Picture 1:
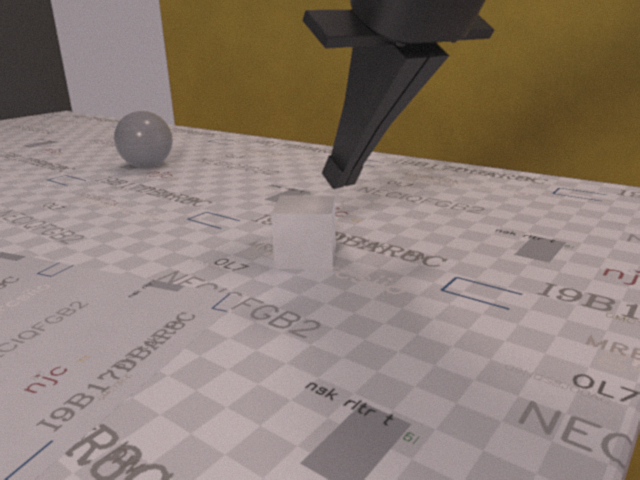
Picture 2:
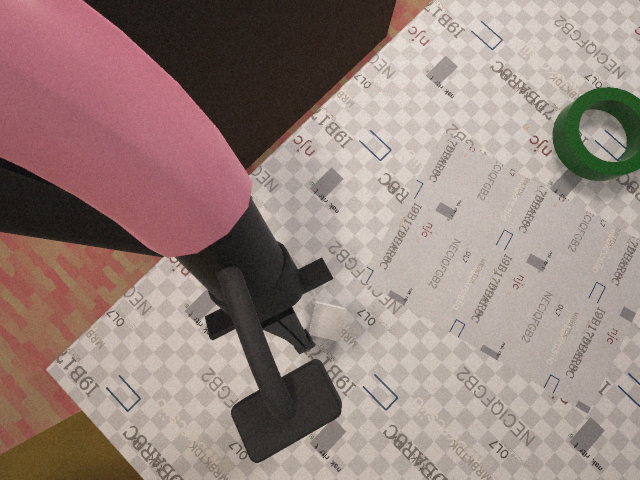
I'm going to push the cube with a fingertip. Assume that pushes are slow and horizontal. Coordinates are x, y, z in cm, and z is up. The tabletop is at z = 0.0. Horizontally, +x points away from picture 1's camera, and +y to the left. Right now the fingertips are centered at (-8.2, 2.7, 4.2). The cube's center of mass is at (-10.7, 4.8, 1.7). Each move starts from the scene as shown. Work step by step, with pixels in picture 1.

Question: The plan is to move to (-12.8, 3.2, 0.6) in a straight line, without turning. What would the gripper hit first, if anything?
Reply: Path of the gripper's tip: (338, 178) to (332, 261)
Height above the table: 4.2 cm to 0.6 cm
After 0.7 cm, a finger hits the cube at (333, 198).
Answer: The cube

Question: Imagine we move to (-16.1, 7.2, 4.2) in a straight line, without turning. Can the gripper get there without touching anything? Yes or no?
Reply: Path of the gripper's tip: (338, 178) to (251, 224)
Height above the table: 4.2 cm to 4.2 cm
Nothing is in the way.
Answer: Yes

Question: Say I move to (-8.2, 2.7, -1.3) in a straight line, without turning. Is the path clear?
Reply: Path of the gripper's tip: (338, 178) to (339, 260)
Height above the table: 4.2 cm to -1.3 cm
After 0.4 cm, a finger hits the cube at (334, 195).
Answer: No
